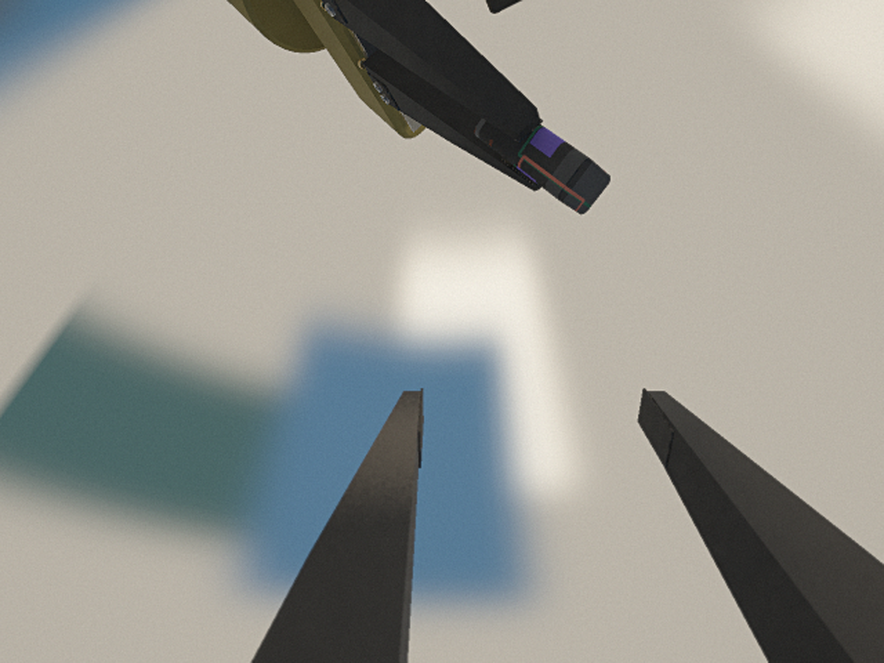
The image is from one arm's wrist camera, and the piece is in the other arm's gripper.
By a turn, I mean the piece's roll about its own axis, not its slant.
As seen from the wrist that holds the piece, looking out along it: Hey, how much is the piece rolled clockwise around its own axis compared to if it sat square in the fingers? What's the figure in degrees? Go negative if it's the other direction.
21

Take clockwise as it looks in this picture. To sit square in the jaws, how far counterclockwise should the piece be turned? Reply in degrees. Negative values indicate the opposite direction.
-21

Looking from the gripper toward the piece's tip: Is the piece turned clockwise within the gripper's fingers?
Yes
